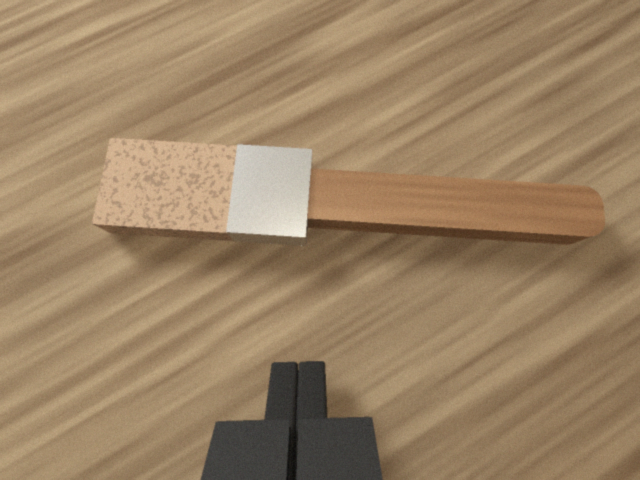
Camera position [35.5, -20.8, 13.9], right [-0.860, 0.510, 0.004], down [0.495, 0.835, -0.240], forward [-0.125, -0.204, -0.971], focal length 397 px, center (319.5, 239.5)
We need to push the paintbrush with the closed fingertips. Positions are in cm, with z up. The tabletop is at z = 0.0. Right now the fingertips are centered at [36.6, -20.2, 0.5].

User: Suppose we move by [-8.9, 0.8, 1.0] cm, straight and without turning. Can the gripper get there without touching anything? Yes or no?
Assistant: Yes

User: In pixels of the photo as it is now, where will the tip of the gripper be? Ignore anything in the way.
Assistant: [551, 248]

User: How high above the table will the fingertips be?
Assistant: 1.5 cm

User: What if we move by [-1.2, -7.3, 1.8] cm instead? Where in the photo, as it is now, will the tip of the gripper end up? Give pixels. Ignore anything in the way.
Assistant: [214, 147]

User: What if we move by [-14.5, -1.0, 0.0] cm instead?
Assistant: [624, 139]
